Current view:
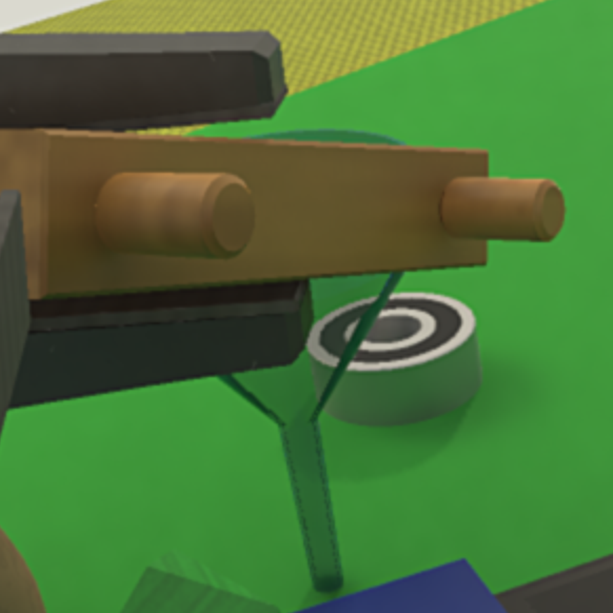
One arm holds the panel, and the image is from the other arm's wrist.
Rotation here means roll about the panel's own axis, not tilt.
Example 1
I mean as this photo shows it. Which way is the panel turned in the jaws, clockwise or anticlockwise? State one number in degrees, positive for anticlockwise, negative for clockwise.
-16
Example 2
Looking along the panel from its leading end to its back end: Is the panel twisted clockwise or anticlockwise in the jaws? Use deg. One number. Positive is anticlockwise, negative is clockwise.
-16
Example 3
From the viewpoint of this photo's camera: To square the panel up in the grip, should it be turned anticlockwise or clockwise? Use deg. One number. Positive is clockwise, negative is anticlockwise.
-16
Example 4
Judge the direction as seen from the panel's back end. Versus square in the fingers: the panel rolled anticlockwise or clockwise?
Anticlockwise
